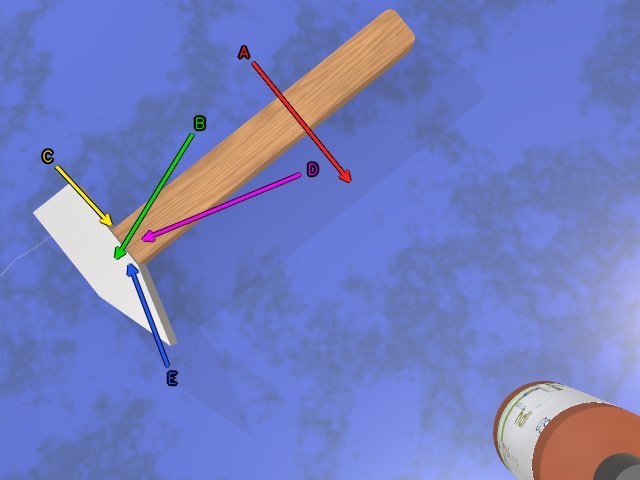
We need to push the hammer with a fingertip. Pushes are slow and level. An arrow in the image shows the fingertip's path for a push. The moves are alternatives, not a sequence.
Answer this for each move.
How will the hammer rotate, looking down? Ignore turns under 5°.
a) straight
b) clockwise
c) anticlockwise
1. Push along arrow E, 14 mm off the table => c
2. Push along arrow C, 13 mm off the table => a
